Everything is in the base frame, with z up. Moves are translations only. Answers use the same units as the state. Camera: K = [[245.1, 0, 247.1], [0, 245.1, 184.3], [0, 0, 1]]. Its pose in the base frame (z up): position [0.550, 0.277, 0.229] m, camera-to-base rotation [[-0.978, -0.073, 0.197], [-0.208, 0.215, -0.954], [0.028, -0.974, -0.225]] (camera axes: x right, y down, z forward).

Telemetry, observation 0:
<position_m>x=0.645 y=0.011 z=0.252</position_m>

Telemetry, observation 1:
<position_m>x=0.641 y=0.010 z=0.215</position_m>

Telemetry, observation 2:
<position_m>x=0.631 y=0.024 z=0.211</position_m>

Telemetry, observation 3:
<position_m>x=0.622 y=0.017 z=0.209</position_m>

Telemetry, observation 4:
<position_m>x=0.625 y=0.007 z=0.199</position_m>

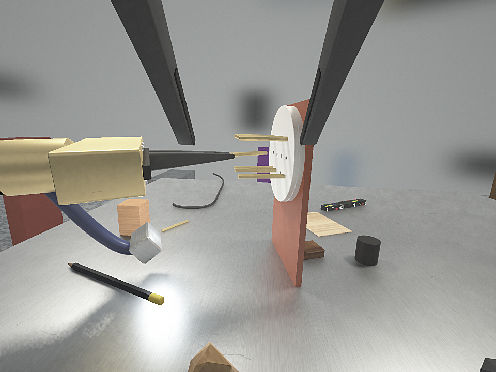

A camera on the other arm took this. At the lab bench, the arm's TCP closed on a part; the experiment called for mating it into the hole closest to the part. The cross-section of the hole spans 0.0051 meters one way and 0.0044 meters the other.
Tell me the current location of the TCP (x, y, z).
x=0.625 y=0.007 z=0.199

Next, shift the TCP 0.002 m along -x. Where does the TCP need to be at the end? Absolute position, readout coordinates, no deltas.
x=0.623 y=0.007 z=0.199

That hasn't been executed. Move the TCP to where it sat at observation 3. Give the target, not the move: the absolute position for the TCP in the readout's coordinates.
x=0.622 y=0.017 z=0.209
